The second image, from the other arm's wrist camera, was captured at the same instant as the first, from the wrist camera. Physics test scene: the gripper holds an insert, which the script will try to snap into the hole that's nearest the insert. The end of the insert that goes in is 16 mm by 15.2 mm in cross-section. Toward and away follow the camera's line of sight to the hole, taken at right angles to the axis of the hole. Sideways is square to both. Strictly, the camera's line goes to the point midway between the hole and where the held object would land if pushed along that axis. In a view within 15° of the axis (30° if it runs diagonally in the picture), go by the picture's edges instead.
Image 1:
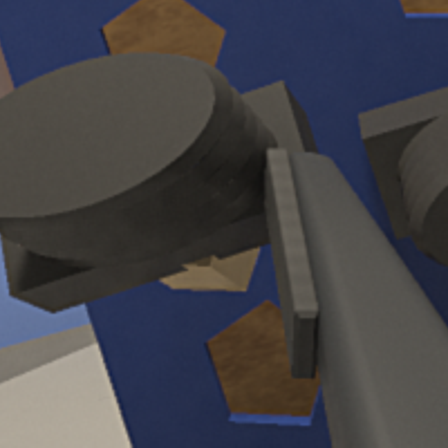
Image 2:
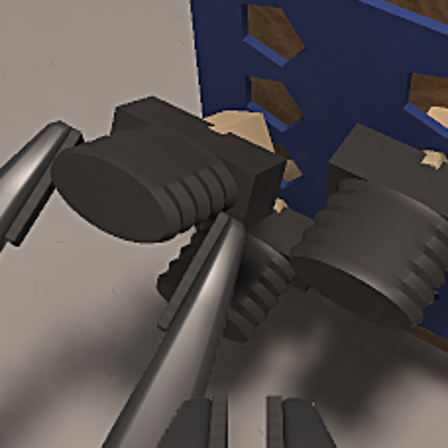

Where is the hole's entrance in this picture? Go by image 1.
(215, 208)
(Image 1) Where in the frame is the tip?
(213, 238)
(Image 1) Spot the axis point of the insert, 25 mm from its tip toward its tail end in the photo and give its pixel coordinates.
(160, 197)
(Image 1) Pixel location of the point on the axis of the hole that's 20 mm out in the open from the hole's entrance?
(203, 255)
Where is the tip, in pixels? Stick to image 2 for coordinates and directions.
(247, 138)
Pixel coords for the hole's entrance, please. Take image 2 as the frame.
(271, 103)
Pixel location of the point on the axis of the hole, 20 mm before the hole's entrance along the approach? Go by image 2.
(228, 155)
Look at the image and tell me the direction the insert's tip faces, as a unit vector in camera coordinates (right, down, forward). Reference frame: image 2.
[0.50, -0.20, 0.84]
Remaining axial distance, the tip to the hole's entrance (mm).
12.7 mm
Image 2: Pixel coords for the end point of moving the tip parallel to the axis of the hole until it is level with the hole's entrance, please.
(274, 105)
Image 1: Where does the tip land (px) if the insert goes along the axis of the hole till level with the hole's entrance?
(220, 209)
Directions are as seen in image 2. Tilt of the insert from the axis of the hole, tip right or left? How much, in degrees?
right, 15°
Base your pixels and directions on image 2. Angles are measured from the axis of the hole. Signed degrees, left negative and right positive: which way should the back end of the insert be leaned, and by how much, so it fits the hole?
+15°
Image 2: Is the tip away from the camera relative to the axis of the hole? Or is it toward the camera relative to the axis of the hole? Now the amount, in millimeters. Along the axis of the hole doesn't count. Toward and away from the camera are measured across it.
0.0 mm
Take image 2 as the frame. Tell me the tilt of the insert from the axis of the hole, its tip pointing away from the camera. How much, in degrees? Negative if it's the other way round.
27
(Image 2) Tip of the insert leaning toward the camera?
No
